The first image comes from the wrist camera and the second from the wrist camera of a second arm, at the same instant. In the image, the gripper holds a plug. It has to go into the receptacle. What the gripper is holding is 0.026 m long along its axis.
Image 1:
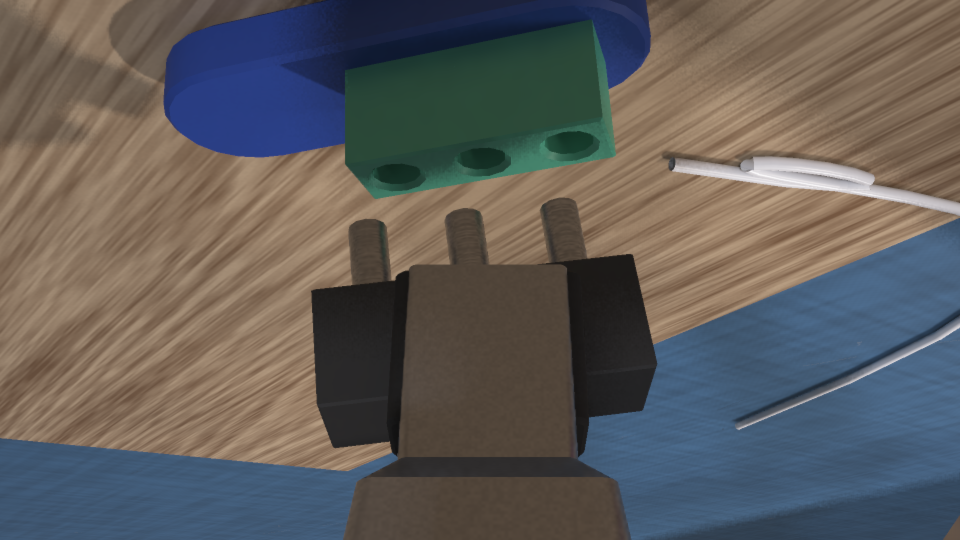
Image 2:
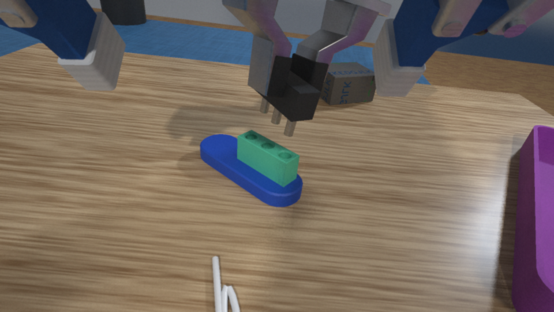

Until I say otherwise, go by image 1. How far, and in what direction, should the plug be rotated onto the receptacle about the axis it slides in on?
16 degrees counterclockwise
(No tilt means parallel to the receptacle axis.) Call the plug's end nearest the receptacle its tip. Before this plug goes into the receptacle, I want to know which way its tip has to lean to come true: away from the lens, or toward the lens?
Toward the lens
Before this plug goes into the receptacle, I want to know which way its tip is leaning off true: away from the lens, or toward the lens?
Away from the lens
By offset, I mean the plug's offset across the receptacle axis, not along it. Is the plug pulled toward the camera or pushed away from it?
pulled
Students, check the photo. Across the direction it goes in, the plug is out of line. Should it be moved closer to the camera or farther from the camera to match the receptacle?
Farther
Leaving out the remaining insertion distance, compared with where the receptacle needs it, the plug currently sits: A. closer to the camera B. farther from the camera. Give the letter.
A
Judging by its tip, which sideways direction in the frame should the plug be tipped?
Right
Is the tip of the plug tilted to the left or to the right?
The tip is tilted to the left.
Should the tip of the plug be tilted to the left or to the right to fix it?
The tip should be tilted to the right.
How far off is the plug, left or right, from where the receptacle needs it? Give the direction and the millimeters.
2.7 mm left
